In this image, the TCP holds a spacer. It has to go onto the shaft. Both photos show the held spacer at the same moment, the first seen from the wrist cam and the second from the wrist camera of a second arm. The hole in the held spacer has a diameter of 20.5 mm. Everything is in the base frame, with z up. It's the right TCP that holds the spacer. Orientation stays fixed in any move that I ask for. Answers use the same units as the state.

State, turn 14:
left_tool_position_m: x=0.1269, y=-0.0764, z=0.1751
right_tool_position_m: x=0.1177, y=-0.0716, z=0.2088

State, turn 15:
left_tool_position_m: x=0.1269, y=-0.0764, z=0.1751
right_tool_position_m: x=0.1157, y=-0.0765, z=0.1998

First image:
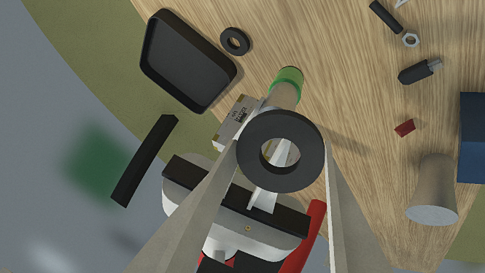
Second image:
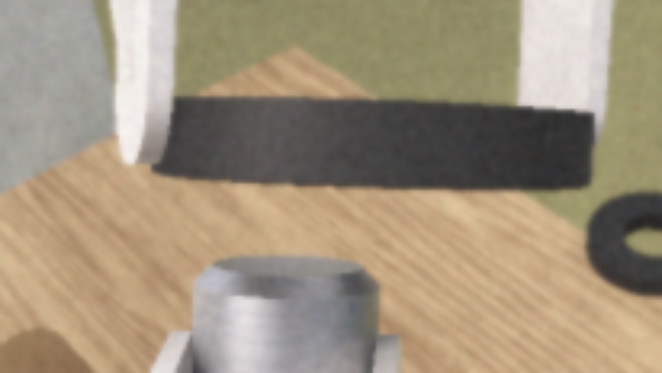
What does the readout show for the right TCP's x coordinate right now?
0.1157 m
